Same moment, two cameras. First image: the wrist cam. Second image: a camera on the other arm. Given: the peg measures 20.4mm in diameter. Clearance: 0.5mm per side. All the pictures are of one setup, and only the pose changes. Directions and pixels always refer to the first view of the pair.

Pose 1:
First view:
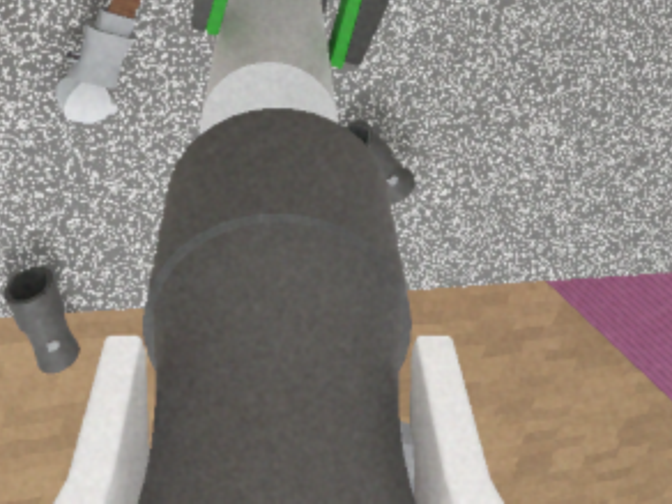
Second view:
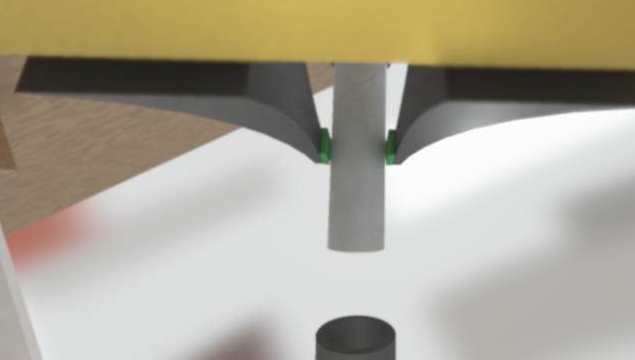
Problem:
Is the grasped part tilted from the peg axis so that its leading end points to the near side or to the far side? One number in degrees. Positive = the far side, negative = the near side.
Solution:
-5

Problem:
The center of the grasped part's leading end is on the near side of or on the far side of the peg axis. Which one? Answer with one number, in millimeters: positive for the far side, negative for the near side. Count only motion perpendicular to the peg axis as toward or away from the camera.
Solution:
-1.5
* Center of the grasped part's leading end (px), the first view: (277, 206)

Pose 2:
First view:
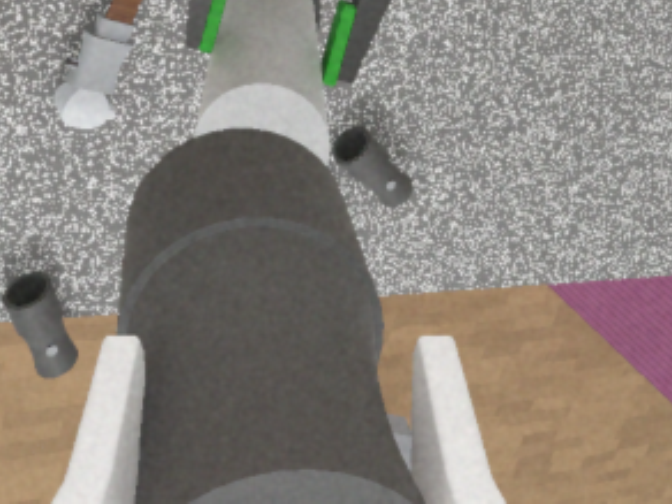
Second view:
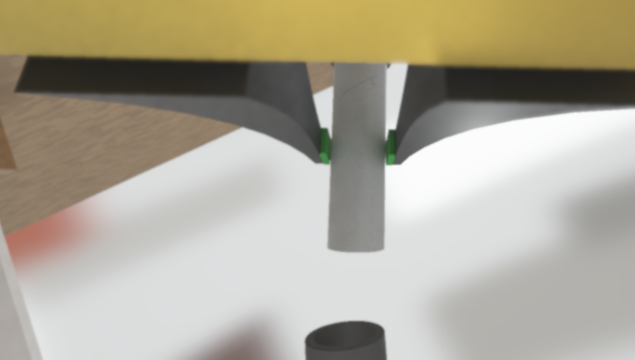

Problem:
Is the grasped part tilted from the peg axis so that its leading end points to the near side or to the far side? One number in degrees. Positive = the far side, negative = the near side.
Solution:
0

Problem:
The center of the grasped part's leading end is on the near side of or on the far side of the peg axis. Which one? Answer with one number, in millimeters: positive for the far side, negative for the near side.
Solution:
-1.8
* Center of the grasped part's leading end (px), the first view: (237, 230)

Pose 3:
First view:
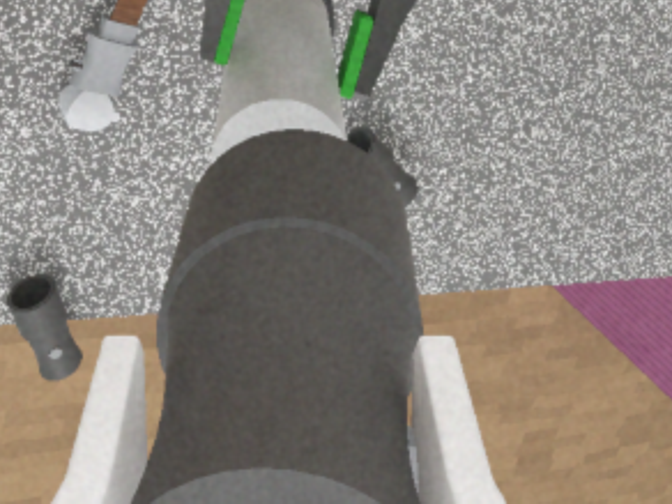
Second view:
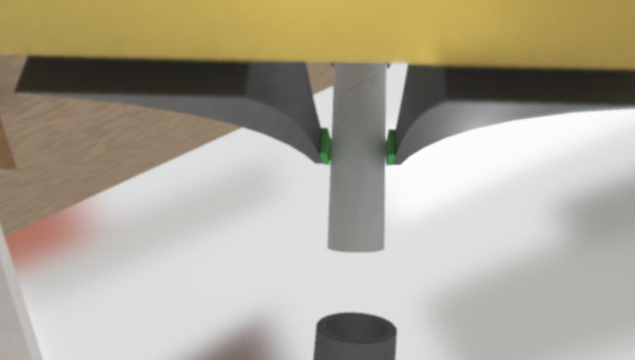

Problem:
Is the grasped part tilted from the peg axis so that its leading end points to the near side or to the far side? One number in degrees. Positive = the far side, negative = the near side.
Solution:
1

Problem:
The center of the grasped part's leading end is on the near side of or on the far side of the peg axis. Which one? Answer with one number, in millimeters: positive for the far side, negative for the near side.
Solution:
-2.9
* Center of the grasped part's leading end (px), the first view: (296, 231)
